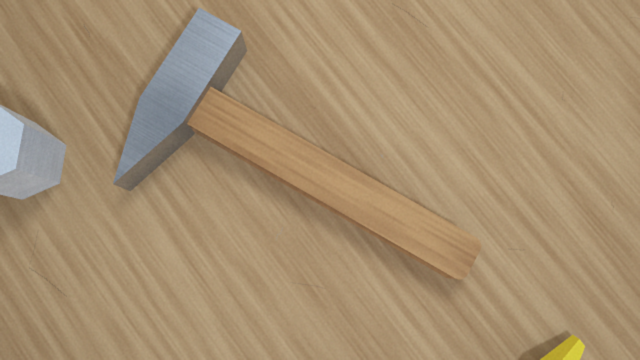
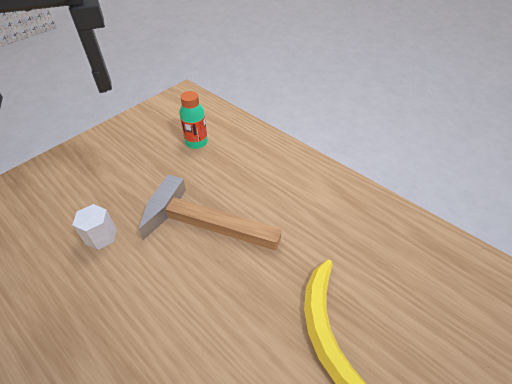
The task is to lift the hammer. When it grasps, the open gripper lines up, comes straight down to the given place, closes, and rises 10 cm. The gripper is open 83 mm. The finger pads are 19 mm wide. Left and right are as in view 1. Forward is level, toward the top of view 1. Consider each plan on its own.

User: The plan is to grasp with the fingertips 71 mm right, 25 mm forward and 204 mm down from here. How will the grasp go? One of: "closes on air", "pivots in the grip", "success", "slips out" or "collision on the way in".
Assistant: success

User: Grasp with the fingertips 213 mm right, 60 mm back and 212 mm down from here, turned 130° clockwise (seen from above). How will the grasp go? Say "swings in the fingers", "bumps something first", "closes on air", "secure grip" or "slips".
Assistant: swings in the fingers

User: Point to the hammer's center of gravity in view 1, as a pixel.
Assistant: (198, 100)

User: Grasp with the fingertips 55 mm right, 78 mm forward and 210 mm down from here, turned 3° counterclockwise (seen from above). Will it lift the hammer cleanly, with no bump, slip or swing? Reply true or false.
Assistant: false

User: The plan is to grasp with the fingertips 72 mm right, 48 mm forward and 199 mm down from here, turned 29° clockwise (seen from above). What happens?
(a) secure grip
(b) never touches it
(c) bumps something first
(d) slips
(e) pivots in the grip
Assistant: a

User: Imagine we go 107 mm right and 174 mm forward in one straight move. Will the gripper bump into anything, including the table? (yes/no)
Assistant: no
